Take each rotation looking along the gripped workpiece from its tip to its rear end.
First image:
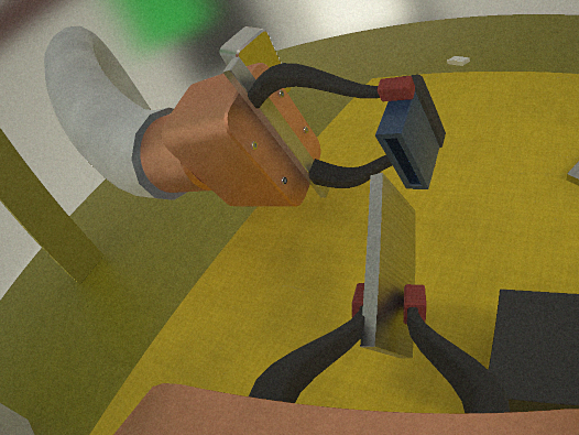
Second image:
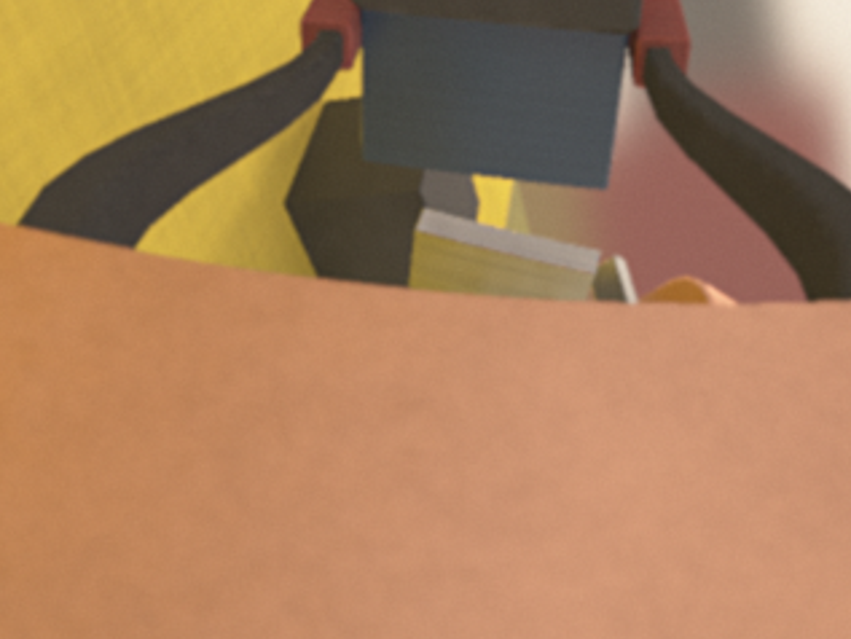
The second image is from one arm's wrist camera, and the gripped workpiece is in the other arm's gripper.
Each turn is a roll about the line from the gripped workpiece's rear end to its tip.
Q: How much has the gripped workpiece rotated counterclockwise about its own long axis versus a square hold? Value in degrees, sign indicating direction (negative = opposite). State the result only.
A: -23.9

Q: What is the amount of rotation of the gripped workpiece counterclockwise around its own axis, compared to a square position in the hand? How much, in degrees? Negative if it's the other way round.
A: -23.9

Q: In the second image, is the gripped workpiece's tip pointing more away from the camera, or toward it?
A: Toward
